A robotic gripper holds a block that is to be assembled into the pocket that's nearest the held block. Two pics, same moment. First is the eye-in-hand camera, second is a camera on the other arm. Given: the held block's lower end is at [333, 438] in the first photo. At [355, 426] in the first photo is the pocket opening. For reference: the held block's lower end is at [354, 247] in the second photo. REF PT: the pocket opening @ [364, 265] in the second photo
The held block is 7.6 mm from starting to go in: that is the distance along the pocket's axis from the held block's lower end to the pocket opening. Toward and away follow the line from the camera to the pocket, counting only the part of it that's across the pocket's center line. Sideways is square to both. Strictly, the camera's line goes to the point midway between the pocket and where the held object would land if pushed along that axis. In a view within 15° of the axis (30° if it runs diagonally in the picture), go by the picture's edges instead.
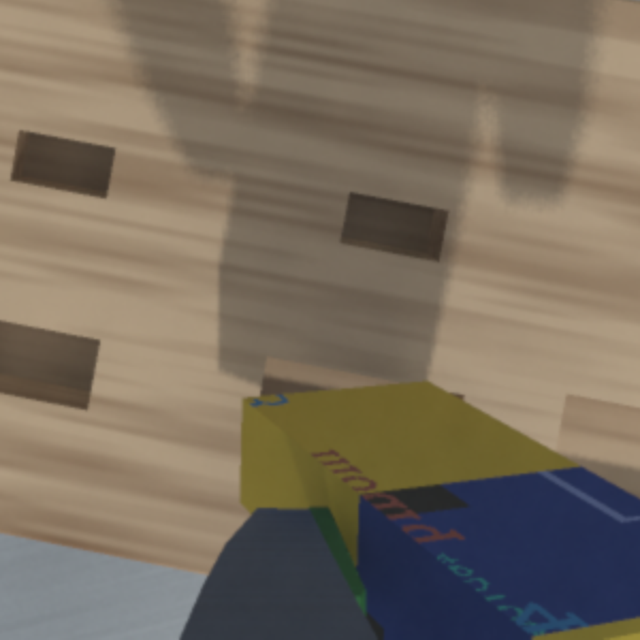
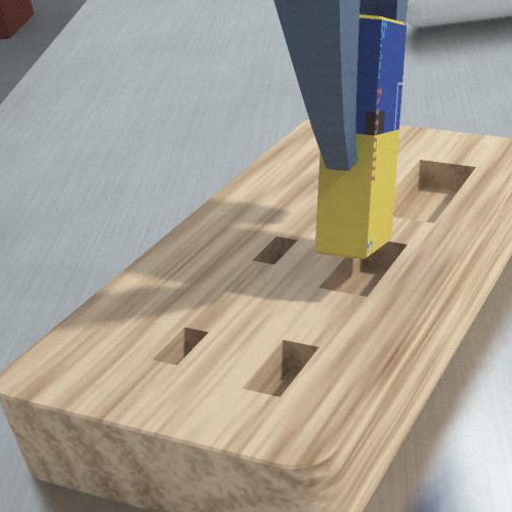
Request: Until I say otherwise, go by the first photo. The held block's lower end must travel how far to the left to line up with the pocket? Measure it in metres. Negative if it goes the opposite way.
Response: -0.0031
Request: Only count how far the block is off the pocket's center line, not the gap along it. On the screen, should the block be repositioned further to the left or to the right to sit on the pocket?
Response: It should be repositioned further to the right.
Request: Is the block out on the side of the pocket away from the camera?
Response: No
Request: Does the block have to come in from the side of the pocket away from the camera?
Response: No
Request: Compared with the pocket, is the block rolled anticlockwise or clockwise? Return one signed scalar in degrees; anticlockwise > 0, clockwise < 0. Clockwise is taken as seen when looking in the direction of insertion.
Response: +10
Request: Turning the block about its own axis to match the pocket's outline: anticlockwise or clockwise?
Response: Clockwise
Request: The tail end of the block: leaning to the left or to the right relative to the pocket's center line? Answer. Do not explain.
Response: Right
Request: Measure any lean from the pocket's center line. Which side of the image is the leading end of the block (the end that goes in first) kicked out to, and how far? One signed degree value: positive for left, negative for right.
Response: 18°
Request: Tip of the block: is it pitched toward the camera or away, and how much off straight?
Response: Toward, 12°
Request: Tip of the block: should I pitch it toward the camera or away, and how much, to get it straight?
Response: Away, 12°
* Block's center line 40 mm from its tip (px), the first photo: [541, 596]
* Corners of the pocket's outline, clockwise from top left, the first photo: [267, 356], [464, 395], [444, 497], [247, 458]
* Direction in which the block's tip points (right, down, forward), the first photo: [-0.31, -0.09, 0.95]
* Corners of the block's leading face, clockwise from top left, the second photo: [318, 253], [346, 236], [388, 241], [364, 259]
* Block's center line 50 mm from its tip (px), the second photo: [367, 42]
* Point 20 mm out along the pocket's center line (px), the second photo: [356, 197]
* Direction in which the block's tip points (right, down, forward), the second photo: [-0.09, 0.97, 0.23]
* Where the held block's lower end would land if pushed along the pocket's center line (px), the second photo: [357, 272]
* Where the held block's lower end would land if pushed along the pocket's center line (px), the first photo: [327, 420]
